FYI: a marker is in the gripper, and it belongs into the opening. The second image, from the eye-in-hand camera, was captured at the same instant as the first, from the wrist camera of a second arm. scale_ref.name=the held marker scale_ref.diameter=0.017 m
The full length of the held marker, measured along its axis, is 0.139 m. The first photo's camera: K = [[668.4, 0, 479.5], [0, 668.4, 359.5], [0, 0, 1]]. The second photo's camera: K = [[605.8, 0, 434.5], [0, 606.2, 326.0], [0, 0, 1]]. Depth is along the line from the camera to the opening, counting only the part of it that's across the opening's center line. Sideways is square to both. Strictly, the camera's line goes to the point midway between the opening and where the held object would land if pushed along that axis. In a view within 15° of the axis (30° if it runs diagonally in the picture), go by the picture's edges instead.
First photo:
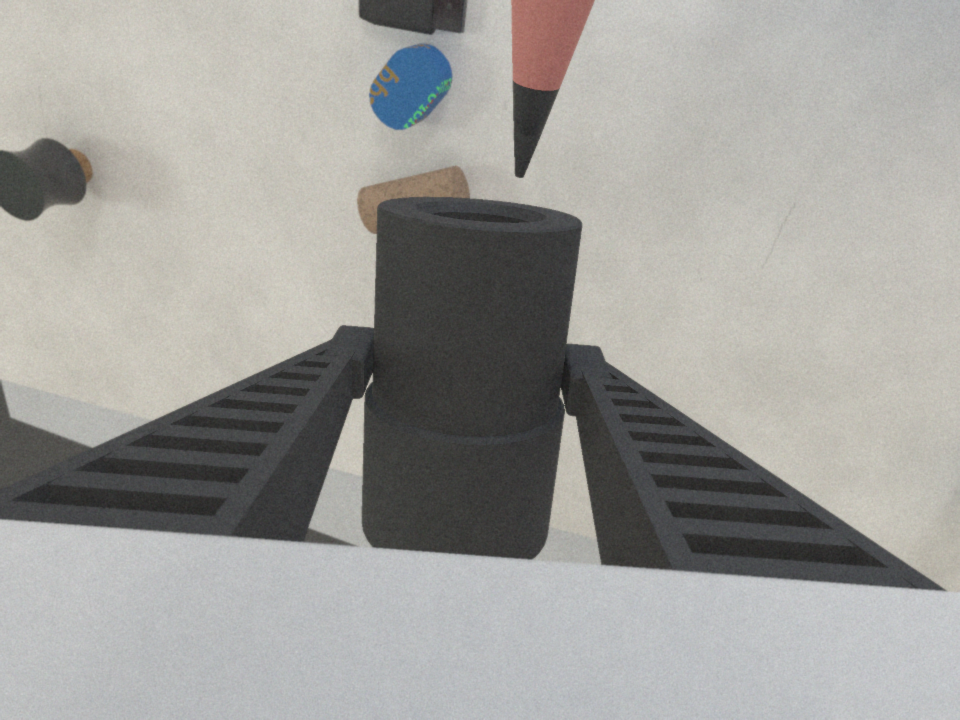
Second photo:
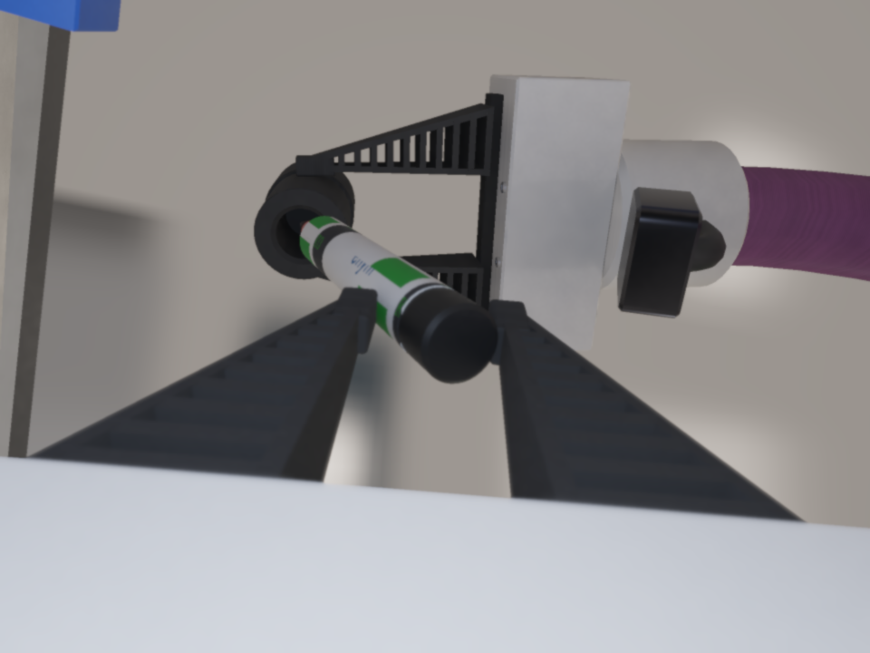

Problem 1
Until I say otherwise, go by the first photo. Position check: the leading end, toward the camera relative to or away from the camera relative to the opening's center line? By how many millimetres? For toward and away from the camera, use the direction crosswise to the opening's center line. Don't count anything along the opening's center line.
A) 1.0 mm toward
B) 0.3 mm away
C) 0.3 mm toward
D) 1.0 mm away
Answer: A

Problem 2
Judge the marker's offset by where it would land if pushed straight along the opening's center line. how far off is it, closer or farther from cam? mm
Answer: closer, 1.0 mm

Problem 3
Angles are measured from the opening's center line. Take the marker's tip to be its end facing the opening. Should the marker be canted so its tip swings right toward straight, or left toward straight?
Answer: Right

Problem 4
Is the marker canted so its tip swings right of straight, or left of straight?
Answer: Left

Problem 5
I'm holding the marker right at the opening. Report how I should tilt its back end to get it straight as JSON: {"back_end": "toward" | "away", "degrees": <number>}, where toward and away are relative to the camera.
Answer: {"back_end": "away", "degrees": 18}
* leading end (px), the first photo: (519, 176)
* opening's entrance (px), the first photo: (480, 211)
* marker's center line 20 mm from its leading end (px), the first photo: (540, 60)
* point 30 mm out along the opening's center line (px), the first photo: (494, 34)
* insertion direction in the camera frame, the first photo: [-0.08, 0.93, 0.35]
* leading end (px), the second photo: (302, 223)
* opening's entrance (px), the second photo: (301, 235)
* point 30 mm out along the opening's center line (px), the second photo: (294, 257)
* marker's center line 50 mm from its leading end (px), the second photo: (337, 250)
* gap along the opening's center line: 7.0 mm
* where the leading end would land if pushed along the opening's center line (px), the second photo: (303, 219)
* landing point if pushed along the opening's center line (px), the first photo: (515, 215)
